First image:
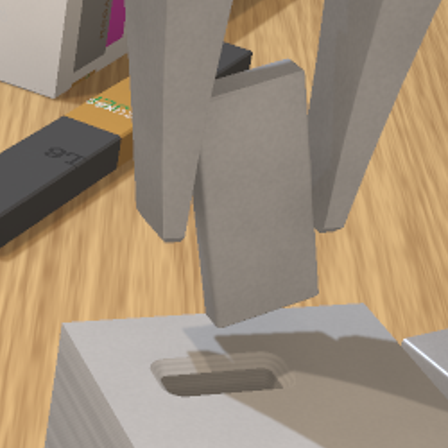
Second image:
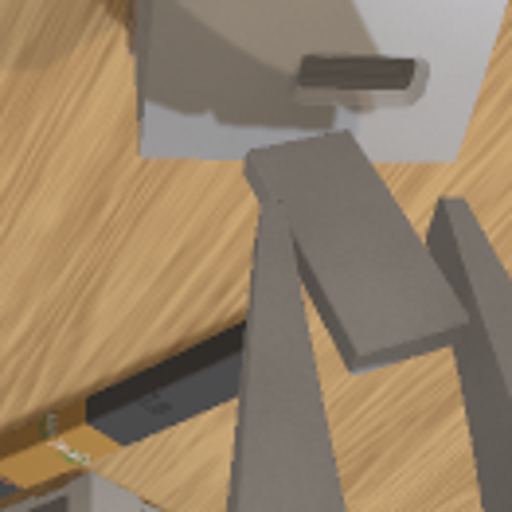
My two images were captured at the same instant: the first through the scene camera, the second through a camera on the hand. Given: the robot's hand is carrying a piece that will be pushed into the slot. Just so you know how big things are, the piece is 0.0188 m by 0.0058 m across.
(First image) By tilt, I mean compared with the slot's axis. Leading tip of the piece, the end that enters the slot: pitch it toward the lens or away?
Toward the lens

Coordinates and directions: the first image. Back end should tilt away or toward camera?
away

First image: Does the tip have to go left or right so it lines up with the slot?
Left

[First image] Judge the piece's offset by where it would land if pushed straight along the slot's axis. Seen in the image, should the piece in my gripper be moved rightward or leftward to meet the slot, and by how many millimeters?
Leftward, 4 mm

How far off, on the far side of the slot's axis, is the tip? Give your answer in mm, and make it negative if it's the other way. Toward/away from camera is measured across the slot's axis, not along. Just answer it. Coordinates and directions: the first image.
+14

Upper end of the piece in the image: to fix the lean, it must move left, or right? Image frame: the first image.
right

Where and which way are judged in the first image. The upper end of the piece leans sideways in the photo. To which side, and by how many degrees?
Left, 14°
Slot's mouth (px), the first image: (224, 373)
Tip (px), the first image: (262, 304)
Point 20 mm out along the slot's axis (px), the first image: (246, 265)
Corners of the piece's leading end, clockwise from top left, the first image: (207, 314), (303, 281), (317, 295), (219, 329)
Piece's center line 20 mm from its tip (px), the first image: (253, 202)
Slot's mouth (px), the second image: (359, 80)
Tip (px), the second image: (296, 150)
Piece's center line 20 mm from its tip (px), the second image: (348, 238)
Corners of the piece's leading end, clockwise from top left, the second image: (247, 150), (347, 129), (342, 150), (244, 172)
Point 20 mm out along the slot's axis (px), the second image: (385, 164)
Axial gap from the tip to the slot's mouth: 6 mm
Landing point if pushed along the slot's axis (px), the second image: (290, 125)
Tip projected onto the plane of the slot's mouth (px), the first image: (255, 336)

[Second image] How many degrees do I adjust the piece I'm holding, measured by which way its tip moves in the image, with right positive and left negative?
14°
